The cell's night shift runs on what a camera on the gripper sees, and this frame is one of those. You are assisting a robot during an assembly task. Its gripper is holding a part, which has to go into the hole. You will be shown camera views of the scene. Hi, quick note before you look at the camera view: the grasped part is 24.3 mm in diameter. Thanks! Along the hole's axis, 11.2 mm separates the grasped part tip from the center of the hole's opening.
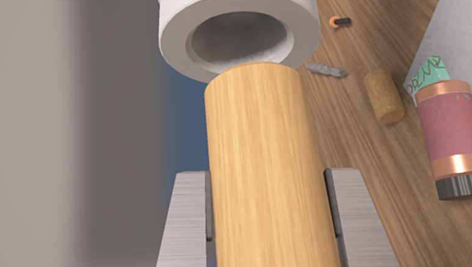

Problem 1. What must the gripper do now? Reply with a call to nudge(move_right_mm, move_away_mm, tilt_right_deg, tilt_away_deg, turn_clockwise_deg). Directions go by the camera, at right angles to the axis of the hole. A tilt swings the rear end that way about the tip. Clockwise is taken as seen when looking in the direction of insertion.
nudge(-2.9, -0.3, -3, 0, 0)
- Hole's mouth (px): x=239, y=46
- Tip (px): x=253, y=84
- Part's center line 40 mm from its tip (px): x=276, y=254
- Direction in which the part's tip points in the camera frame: [-0.07, -0.90, 0.43]
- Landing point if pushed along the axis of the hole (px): x=250, y=46
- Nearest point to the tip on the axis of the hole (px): x=241, y=84
